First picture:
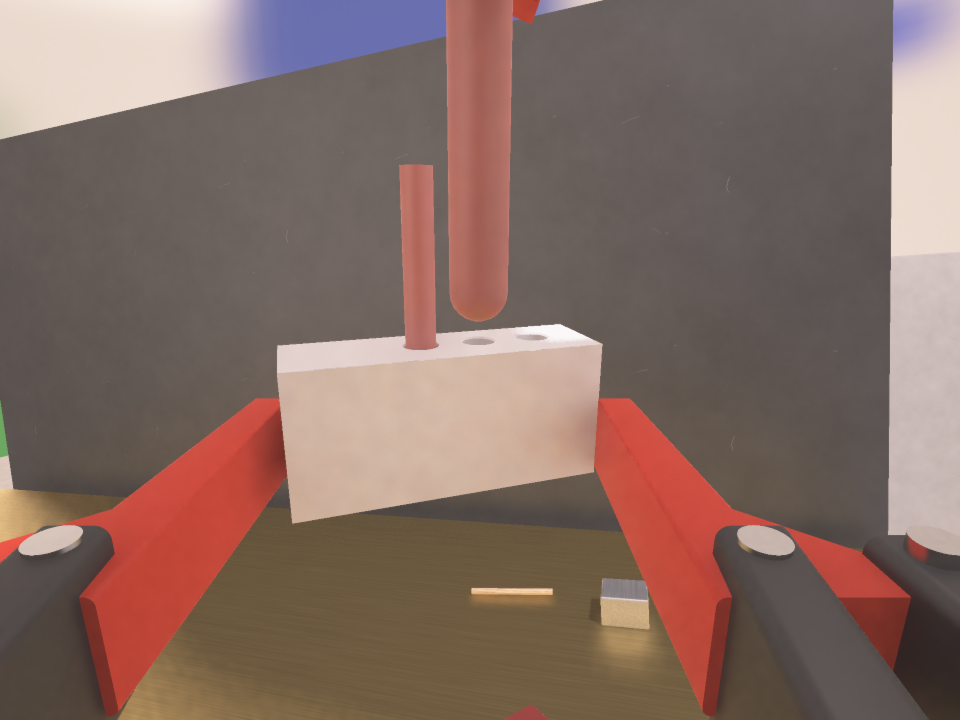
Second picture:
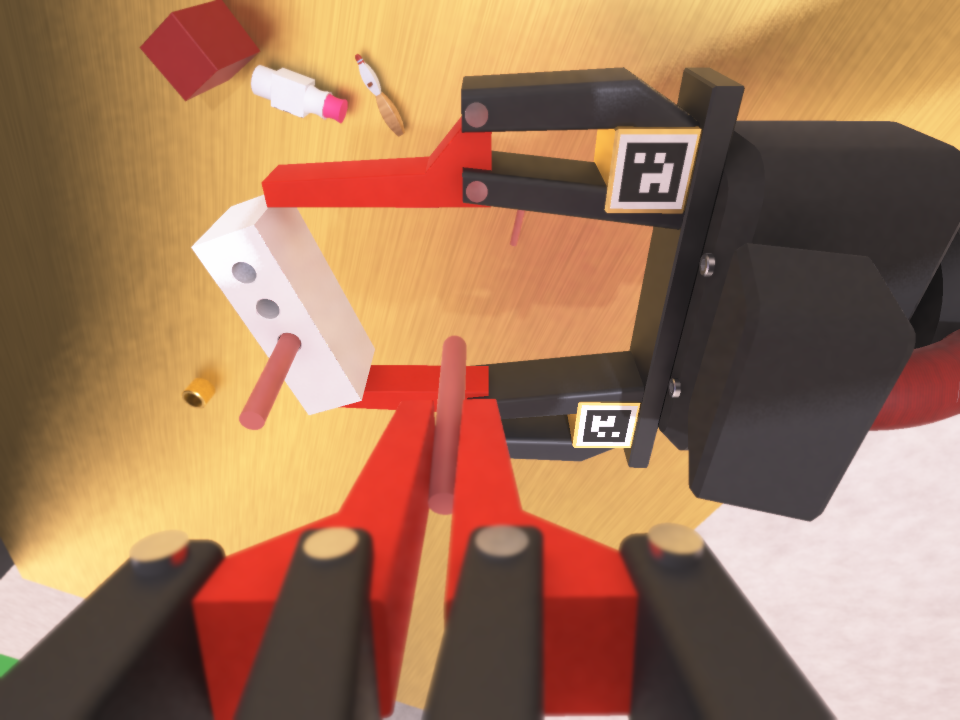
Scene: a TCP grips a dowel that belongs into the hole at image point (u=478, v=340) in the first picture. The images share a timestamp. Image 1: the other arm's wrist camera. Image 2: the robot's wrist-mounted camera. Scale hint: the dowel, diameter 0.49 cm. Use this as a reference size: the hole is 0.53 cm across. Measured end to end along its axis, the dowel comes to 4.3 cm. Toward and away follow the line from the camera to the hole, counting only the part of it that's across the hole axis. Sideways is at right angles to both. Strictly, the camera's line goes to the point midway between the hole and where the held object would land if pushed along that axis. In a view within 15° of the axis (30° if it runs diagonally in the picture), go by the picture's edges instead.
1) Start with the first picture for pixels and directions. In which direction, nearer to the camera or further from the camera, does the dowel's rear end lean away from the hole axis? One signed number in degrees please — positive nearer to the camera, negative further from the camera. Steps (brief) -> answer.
If it were straight, the dowel would be seen about 78° from end-on
It's seen about 78° from end-on
Its rear end leans 78 - 78 = 0°
Final answer: 0

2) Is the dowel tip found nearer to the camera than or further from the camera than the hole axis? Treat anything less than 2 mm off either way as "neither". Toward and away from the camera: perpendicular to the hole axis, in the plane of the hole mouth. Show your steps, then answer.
The first picture: leading end at (478, 320), hole at (478, 340)
The second picture: leading end at (455, 340), hole at (267, 309)
Let g be the gap along the axis, d the offset away from the first picture's camera, and s the offset to the right in the first picture
s ≈ 0.0 mm
In the first picture it looks 1.7 mm out along the axis: 0.97 g + 0.25 d = 1.7
In the second picture it looks 34.5 mm across the axis (right is positive): -0.81 d - 0.59 s = 34.5
Solving: g = 12.7 mm, d = -42.6 mm
Final answer: Nearer
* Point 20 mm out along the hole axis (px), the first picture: (478, 215)
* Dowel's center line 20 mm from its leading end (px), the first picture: (479, 59)
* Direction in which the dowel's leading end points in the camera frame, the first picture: [0.00, 0.96, 0.28]
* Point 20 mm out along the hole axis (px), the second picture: (236, 361)
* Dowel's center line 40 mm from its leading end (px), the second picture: (445, 490)
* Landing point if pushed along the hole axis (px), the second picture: (456, 308)
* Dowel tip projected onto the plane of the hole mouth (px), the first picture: (478, 457)

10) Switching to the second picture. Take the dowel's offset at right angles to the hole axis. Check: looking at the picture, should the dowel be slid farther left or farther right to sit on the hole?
Farther left

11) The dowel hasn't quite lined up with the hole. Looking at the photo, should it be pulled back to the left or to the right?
It should be pulled back to the left.
